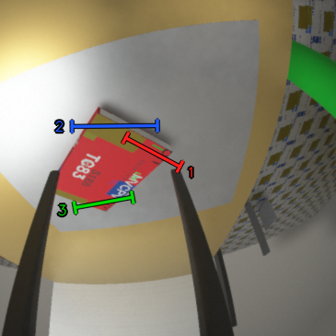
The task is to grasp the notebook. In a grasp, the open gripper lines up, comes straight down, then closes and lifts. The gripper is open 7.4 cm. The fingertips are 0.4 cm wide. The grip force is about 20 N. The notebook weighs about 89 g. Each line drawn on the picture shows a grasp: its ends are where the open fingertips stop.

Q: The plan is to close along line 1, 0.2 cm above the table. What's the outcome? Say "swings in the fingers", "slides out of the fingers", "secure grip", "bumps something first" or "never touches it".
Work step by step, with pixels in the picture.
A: Open fingertips: [125, 137] and [179, 166]
Way in: a finger hits the notebook at [125, 144].
Answer: bumps something first
